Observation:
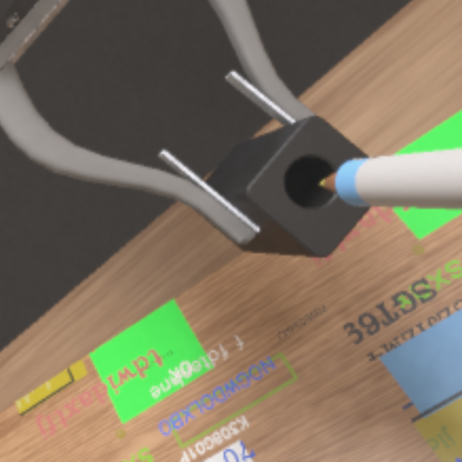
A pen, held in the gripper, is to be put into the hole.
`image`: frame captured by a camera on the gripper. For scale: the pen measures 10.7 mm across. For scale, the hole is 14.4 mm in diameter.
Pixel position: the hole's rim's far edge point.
(337, 178)
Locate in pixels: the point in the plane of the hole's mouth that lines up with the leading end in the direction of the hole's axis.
(292, 188)
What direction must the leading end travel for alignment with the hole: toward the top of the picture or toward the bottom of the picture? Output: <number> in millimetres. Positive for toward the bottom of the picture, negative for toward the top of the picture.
-1
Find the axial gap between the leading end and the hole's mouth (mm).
23
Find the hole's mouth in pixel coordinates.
(311, 182)
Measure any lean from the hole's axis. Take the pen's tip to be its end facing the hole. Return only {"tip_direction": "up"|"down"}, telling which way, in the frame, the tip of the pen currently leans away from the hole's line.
{"tip_direction": "up"}
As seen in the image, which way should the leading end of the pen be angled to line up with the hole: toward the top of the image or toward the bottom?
bottom
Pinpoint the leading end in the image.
(322, 183)
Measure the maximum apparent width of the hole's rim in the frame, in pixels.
52
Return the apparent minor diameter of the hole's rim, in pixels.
51
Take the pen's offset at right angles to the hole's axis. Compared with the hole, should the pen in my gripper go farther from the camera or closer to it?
It should go farther from the camera.
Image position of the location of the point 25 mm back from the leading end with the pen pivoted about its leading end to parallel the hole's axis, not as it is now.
(363, 177)
